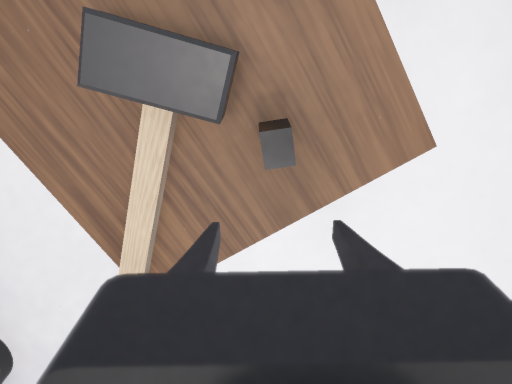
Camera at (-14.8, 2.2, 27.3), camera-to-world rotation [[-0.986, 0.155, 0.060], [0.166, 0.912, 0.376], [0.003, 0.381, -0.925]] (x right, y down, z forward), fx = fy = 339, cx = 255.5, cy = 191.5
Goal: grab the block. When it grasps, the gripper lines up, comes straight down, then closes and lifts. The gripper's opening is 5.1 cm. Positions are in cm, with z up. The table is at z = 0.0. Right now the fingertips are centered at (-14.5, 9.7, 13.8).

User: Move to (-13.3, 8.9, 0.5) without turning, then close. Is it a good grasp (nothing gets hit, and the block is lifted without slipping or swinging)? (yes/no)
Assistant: no

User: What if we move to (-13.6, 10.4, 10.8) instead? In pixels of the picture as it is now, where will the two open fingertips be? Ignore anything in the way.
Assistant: (212, 216) and (305, 214)

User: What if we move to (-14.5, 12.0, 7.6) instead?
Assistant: (236, 215) and (315, 214)

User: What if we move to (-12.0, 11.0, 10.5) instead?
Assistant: (186, 228) and (277, 227)

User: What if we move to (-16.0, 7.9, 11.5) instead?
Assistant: (246, 172) and (350, 170)
